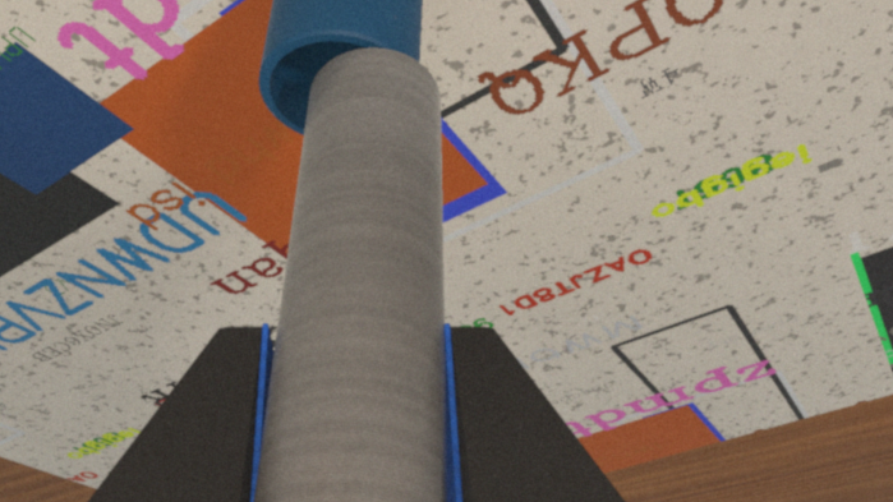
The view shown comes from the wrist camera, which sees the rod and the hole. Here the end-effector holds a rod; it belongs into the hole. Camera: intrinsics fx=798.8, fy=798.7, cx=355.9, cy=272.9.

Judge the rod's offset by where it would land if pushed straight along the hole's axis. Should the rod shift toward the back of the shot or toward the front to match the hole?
Toward the back
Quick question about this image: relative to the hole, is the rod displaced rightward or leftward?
It's displaced rightward.
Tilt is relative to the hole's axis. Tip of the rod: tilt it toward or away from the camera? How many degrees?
Toward, 7°
